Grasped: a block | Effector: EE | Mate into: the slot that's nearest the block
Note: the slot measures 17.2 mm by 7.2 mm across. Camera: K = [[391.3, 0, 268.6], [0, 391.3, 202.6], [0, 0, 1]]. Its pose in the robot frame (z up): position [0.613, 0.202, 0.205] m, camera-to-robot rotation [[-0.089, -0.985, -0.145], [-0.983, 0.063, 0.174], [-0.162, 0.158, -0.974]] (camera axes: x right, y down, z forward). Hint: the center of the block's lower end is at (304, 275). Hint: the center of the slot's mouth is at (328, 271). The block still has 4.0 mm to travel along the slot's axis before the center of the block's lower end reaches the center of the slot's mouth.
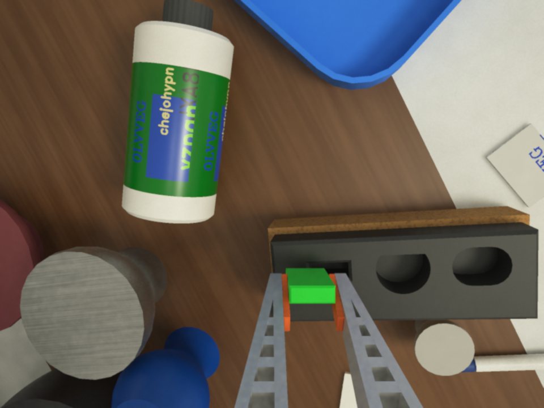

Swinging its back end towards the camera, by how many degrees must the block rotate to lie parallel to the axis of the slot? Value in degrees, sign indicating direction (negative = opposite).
-7

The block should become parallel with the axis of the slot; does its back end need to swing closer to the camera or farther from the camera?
Farther

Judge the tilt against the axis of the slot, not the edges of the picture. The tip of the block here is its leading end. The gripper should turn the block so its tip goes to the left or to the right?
So the tip goes to the right.

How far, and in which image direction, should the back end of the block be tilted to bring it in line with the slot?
9° to the left

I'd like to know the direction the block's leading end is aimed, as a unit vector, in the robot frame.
[-0.09, 0.17, -0.98]

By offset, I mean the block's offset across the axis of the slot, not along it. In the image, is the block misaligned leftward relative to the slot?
Yes

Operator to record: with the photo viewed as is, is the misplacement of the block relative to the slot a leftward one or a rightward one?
Leftward

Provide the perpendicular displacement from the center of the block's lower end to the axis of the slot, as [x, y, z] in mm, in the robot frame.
[0.0, -10.3, 0.0]

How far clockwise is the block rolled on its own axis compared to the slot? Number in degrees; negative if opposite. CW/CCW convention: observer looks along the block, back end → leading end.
5

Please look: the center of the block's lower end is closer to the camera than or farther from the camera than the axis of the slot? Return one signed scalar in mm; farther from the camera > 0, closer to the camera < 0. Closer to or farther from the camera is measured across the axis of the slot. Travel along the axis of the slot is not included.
1.9

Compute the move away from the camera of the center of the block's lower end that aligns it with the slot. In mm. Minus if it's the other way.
-1.9

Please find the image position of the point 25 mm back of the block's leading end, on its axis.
(311, 291)

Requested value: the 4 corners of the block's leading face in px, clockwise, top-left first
(287, 269), (322, 269), (322, 281), (287, 281)

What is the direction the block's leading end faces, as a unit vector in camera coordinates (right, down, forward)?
[0.00, -0.05, 1.00]

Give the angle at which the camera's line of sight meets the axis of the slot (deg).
19 deg

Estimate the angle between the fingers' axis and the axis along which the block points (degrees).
25 deg

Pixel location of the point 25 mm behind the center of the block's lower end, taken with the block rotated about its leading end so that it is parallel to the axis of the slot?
(299, 298)

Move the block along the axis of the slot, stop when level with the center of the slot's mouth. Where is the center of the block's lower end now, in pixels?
(305, 272)

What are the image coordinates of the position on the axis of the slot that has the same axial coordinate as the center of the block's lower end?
(328, 274)

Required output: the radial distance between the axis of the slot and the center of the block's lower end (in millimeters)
10.3 mm

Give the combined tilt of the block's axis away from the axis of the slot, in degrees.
11 deg
